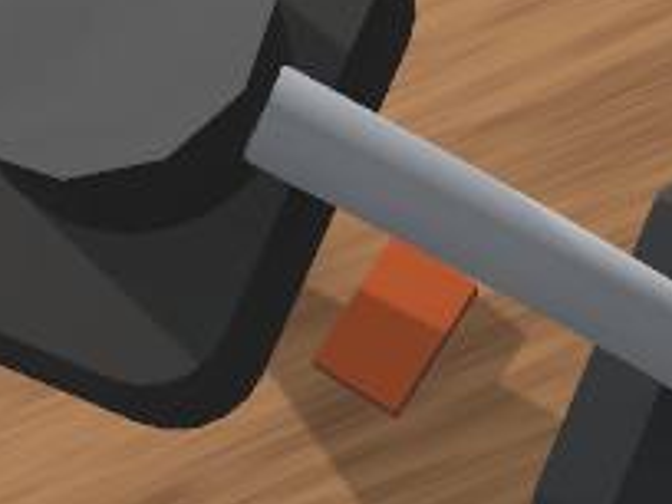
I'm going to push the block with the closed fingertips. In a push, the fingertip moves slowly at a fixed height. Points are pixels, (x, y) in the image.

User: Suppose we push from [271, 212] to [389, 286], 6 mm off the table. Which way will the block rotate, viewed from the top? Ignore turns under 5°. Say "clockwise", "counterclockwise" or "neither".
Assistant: clockwise
